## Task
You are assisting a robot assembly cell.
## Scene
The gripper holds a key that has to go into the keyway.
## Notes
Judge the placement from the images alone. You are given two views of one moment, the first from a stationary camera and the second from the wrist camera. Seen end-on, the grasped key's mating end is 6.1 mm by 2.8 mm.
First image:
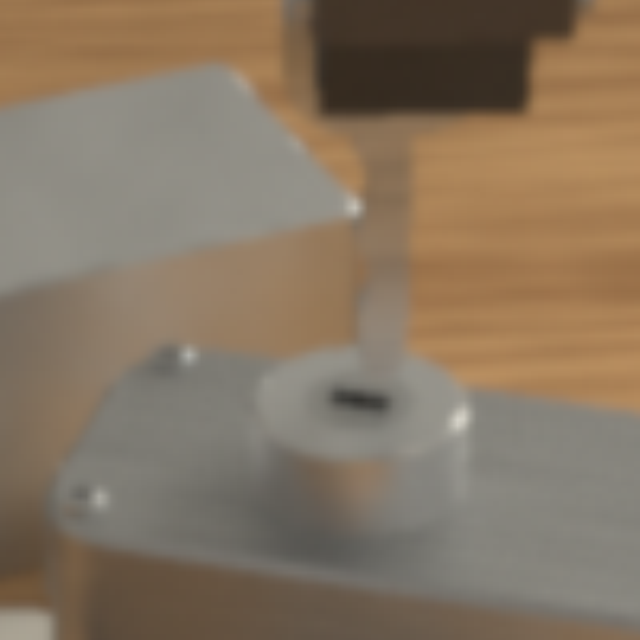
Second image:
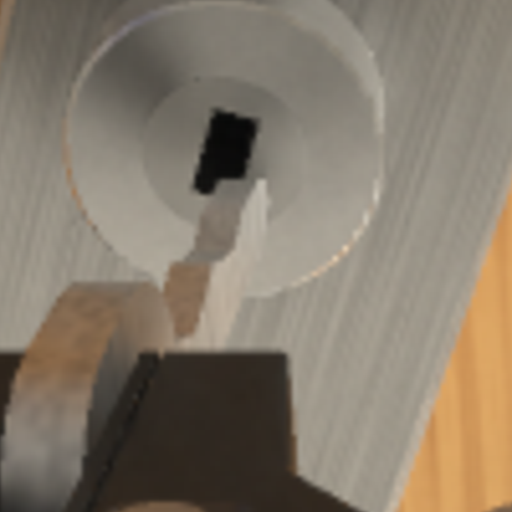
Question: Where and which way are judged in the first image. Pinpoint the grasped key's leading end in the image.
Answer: [377, 377]

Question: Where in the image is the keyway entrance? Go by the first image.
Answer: [359, 400]

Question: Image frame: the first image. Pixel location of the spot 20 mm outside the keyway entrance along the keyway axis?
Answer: [359, 240]

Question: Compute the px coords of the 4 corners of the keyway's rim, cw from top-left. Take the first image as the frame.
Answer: [333, 387], [393, 396], [385, 413], [325, 404]

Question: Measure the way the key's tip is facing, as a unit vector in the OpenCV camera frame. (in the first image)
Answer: [-0.05, 0.77, 0.64]

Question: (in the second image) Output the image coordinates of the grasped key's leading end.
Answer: [248, 190]

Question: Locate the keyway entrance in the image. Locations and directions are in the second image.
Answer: [225, 156]

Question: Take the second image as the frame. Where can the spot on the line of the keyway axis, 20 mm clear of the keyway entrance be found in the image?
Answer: [202, 264]

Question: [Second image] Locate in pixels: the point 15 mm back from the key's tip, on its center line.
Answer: [210, 275]

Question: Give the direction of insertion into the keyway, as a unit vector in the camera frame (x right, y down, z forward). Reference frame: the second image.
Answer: [-0.11, -0.44, 0.89]

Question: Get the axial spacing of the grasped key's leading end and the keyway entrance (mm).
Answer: 1.9

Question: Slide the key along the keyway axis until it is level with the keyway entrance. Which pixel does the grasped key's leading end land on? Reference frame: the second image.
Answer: [249, 181]

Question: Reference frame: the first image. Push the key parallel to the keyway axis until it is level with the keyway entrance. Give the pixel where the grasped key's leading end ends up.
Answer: [377, 392]

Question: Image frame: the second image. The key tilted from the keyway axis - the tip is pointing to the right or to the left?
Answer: right

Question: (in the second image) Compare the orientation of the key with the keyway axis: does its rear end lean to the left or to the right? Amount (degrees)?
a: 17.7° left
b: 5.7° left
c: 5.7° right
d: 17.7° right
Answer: b

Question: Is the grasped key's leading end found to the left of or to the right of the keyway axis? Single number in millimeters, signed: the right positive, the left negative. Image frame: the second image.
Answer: 2.1

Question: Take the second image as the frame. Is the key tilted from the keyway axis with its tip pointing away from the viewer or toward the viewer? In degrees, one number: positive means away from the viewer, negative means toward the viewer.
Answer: -2.2

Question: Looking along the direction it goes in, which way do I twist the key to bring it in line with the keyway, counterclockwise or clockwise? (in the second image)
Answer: Twist it 19.6° clockwise.

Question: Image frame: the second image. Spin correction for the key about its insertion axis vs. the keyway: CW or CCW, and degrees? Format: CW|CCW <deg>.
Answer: CW 19.6

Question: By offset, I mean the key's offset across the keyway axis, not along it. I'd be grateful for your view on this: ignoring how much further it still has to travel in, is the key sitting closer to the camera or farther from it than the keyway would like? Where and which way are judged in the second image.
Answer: farther
